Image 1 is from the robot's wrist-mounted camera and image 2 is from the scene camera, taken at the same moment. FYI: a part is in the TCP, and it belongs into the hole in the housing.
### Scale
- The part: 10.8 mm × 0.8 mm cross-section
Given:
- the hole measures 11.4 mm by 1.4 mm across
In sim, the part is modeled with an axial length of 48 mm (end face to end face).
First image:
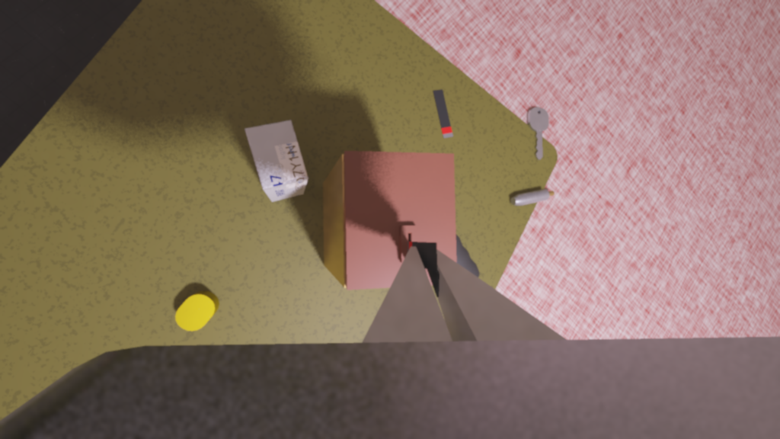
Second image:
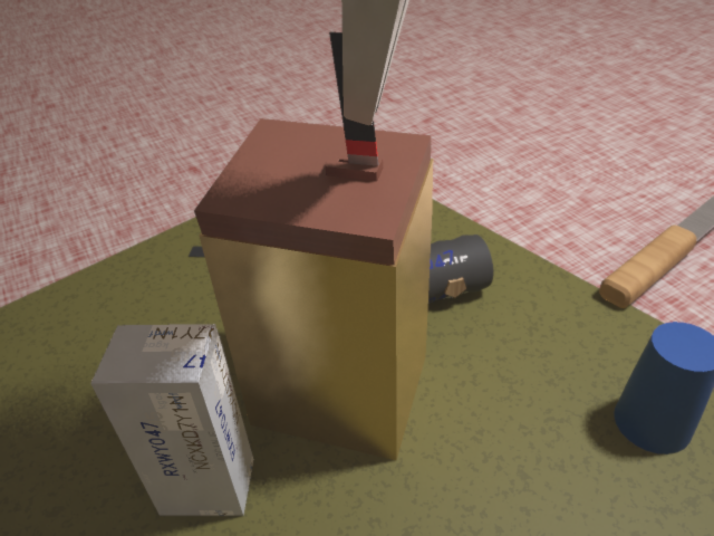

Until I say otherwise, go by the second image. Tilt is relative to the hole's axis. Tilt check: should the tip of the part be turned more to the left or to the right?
left

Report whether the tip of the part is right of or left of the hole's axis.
Right

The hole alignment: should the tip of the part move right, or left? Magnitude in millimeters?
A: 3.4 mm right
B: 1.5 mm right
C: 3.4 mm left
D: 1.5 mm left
C

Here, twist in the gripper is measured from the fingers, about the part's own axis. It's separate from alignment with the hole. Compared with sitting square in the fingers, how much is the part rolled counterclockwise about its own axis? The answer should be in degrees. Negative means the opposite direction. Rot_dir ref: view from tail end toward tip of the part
+1

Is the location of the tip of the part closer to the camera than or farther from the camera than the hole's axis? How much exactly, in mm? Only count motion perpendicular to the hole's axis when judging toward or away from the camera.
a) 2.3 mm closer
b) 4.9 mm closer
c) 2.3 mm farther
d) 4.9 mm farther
a

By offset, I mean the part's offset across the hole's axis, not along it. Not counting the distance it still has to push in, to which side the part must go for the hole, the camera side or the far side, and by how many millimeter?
To the far side, 2.3 mm.

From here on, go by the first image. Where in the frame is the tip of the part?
[408, 252]

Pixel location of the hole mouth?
[410, 244]

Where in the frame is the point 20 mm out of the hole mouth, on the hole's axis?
[421, 246]

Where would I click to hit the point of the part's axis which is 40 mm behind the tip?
[430, 256]

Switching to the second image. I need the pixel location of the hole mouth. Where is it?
[353, 161]

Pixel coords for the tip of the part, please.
[363, 163]

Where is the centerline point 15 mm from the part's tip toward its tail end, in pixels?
[358, 127]

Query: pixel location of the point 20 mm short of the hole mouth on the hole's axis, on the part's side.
[349, 111]

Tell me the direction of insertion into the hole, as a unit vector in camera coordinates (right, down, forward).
[0.07, 0.69, 0.72]

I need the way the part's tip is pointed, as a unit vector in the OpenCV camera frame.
[0.11, 0.67, 0.73]

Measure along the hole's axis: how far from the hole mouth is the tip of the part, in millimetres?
0.3 mm

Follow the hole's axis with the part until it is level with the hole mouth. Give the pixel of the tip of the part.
[363, 164]

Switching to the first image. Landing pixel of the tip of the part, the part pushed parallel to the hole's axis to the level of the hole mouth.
[408, 251]
